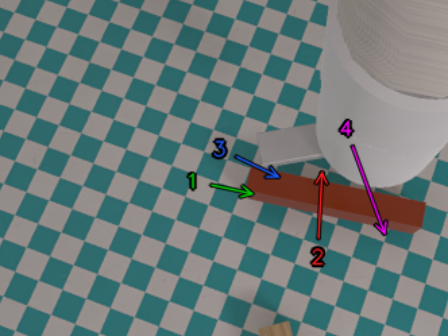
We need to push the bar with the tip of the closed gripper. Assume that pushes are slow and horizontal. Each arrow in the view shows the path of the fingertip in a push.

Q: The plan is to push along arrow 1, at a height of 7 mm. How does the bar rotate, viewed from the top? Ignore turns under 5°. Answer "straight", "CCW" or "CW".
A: straight
